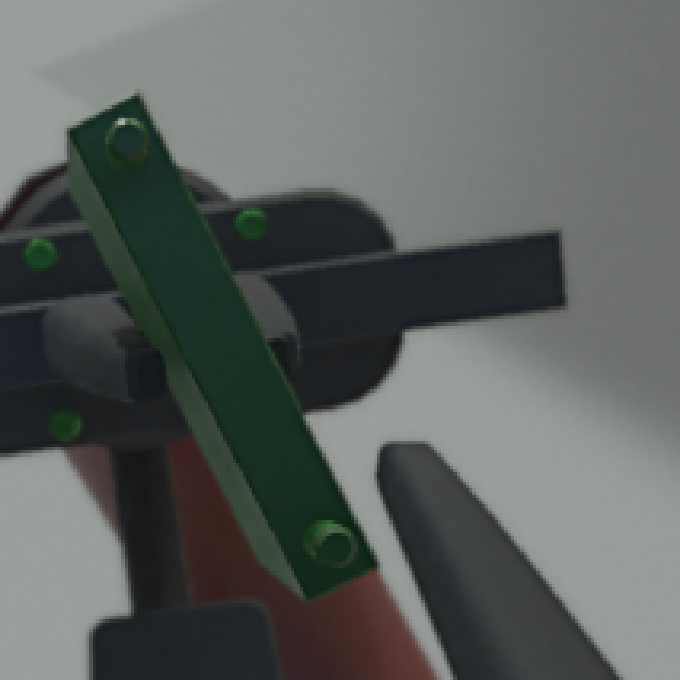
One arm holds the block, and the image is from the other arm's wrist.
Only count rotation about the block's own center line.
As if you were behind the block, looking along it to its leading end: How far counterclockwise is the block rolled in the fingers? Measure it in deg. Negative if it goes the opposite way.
-19
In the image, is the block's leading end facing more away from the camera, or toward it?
toward
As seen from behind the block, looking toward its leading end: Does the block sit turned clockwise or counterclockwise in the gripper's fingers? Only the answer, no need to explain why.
clockwise
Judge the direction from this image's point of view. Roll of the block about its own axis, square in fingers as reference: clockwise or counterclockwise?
counterclockwise
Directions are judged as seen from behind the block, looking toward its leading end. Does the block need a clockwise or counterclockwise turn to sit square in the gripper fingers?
counterclockwise
